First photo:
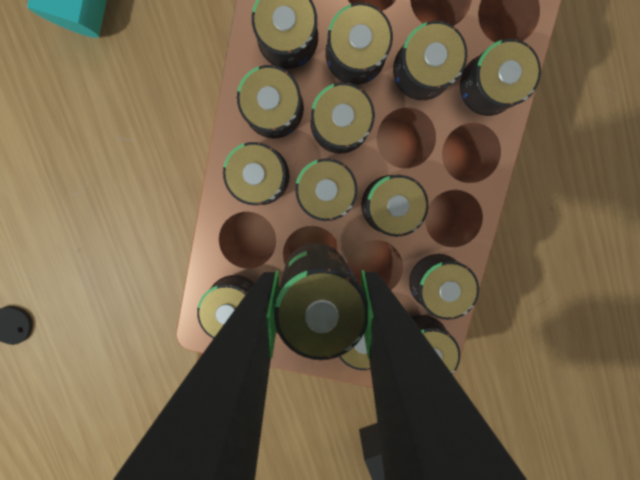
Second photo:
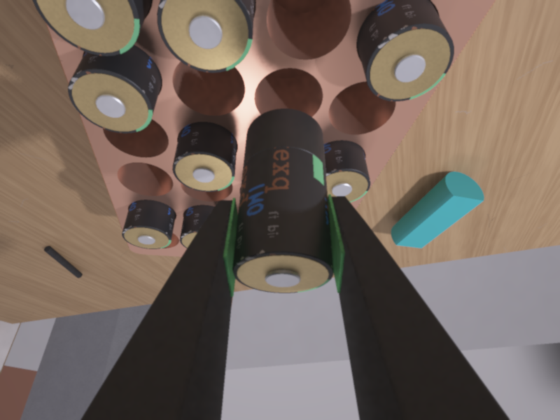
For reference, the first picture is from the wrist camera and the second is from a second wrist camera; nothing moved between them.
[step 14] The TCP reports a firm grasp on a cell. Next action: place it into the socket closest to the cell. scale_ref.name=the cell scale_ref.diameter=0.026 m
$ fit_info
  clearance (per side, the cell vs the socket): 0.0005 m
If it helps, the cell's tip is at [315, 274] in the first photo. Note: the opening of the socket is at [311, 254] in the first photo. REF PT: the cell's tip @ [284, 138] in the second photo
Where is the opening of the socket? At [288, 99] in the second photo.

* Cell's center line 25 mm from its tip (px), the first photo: [318, 291]
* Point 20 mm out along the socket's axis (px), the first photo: [310, 262]
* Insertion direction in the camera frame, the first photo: [-0.01, -0.13, 0.99]
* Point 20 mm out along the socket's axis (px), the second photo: [290, 134]
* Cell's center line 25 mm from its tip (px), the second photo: [283, 197]
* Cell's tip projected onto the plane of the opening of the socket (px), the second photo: [282, 90]
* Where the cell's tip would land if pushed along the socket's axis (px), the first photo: [316, 262]
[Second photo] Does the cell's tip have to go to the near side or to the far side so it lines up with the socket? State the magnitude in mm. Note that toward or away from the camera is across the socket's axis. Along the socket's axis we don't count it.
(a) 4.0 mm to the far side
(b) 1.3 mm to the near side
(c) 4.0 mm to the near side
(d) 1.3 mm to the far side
a
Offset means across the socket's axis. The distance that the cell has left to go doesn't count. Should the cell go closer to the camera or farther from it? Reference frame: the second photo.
Farther
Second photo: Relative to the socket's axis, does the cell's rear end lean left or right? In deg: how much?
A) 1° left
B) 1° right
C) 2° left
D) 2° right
C
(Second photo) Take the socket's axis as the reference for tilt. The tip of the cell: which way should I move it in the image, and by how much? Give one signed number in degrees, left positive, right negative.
2°
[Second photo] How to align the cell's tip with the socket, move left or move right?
Right
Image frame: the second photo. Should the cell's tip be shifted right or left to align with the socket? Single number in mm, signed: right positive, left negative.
+2.1
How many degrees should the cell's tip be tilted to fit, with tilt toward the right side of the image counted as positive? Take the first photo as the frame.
2°
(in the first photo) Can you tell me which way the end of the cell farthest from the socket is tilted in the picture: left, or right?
Right
